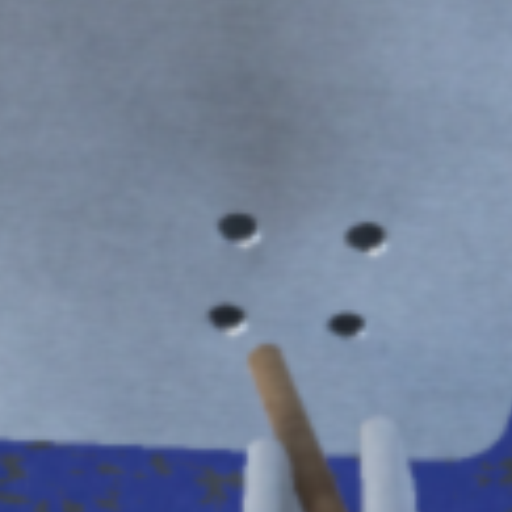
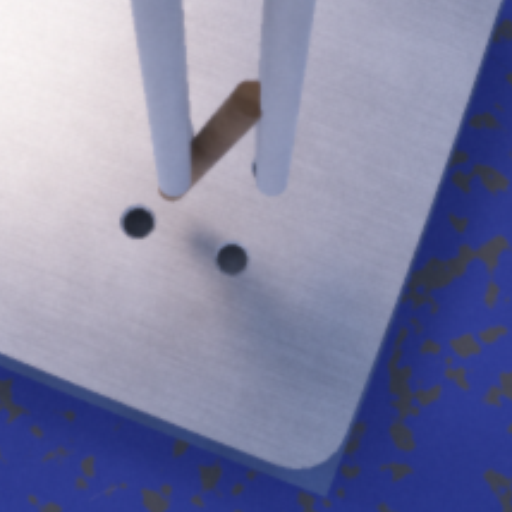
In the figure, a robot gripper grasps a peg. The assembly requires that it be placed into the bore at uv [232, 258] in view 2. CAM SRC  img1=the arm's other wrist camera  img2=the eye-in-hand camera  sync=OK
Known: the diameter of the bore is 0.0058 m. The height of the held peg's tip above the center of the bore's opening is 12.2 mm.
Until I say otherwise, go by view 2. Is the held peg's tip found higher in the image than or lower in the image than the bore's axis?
Higher
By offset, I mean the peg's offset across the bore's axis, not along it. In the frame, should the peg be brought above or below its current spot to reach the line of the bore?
Below
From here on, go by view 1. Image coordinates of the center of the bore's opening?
[346, 327]
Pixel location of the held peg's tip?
[264, 357]
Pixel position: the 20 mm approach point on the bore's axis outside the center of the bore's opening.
[354, 429]
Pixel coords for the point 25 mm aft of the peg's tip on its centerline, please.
[316, 489]
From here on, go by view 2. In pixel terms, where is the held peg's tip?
[171, 187]
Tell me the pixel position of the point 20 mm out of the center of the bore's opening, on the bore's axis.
[233, 235]
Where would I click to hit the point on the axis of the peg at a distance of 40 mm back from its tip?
[237, 115]
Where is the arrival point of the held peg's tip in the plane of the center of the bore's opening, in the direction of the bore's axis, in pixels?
[175, 204]
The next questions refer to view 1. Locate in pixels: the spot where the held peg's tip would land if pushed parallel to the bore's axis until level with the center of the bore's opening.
[264, 297]
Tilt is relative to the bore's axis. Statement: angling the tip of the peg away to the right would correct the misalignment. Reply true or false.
true
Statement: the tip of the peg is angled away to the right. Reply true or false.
false
